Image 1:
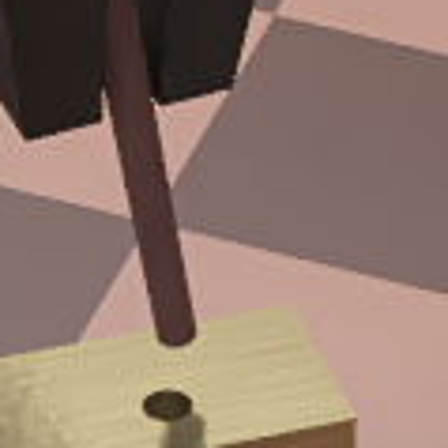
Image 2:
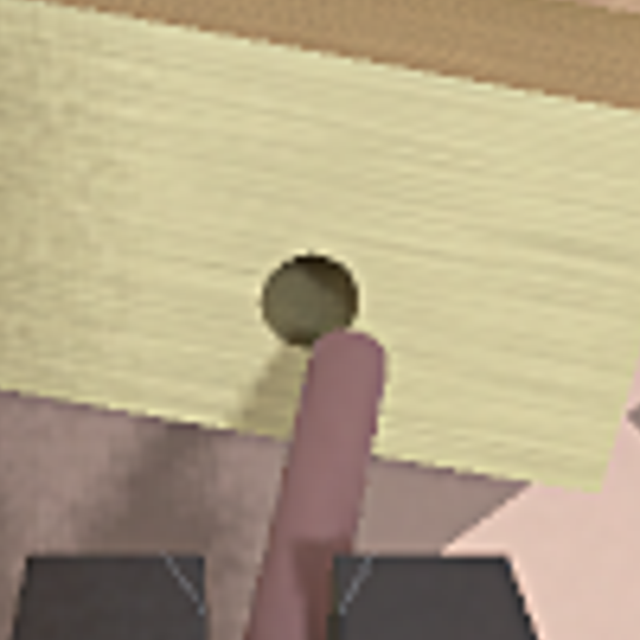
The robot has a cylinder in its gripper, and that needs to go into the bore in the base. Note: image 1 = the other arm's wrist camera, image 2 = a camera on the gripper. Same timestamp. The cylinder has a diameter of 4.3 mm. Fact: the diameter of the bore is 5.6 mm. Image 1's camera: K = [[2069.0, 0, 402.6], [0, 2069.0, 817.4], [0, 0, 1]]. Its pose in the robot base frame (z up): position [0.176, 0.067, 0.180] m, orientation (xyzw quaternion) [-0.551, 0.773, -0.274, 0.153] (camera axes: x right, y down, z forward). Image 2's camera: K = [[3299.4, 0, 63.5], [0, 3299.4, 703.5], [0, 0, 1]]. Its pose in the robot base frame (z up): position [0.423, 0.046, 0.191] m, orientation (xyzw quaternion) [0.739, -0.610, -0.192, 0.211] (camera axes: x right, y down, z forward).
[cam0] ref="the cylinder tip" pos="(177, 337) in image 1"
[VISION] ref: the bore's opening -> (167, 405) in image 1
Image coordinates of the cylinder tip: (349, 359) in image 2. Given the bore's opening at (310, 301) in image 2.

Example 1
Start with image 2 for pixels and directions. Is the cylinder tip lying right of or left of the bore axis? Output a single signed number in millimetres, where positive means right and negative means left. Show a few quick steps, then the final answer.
Tip at (349, 359), bore at (310, 301)
Gap along the axis ≈ 8.5 mm
Pushed straight in, it lands at (339, 303)
Its miss has a component of 28.1 px right
Scale that way ≈ 17.8 px/mm
Offset = 28.1 / 17.8 = 1.6 mm
Answer: 1.6
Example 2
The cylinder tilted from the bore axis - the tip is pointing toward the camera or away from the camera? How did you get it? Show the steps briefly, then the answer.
Tip at (349, 359)
20 mm back along its center line: (310, 543)
If it were straight, that would be at (376, 513)
The difference has a component of 21.7 px away from the camera
At about 18.5 px/mm, that's 21.7 / 18.5 = 1.2 mm
Its back end leans asin(1.2 / 20) = 3° that way, so its tip points toward the camera
Answer: toward
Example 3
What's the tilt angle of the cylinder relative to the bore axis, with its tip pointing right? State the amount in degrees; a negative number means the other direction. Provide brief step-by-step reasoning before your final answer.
Tip at (349, 359)
20 mm back along its center line: (310, 543)
If it were straight, that would be at (376, 513)
The difference has a component of 70.4 px left
At about 20.5 px/mm, that's 70.4 / 20.5 = 3.4 mm
Its back end leans asin(3.4 / 20) = 10° that way, so its tip points right
Answer: 10
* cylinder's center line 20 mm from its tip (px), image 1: (148, 190)
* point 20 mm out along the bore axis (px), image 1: (157, 247)
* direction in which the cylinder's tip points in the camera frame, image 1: [0.06, 0.54, 0.84]
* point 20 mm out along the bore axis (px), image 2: (332, 441)
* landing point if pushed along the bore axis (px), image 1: (181, 401)
